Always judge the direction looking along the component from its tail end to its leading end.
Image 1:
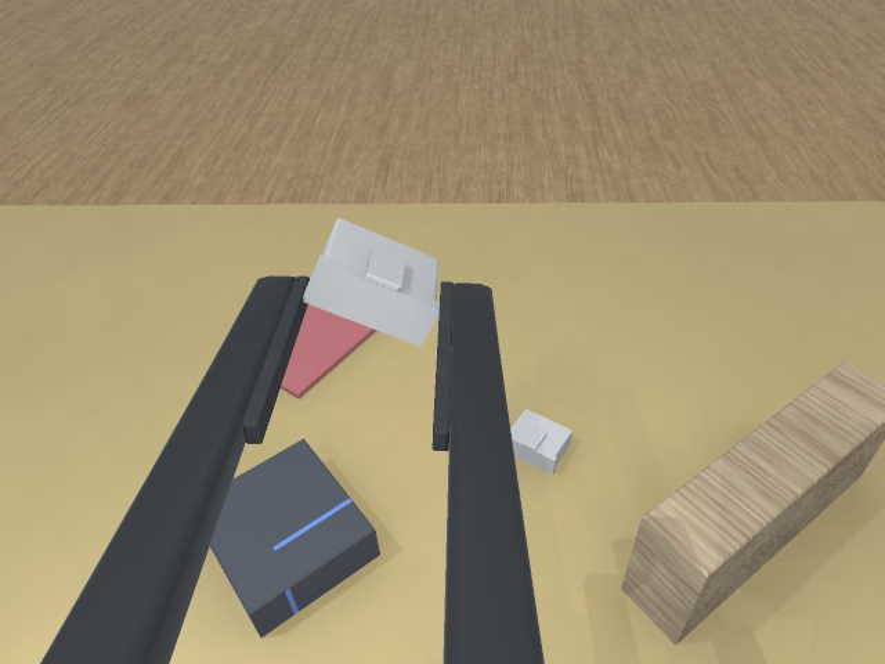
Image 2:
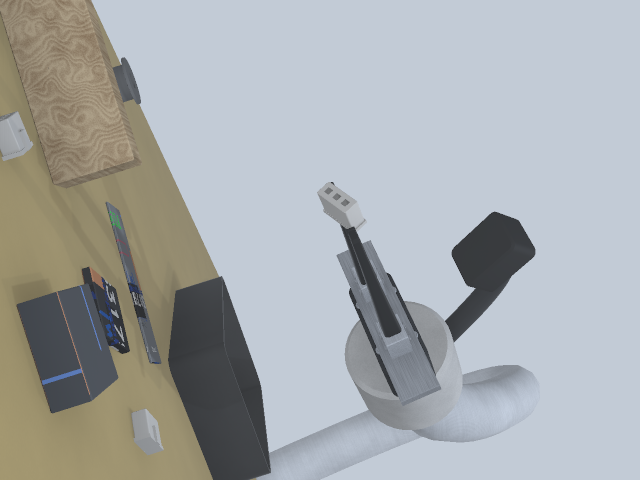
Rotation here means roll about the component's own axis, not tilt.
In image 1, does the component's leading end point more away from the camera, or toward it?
away
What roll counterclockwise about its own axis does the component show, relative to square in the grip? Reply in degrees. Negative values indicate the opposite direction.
-24
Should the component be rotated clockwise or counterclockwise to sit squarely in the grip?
counterclockwise
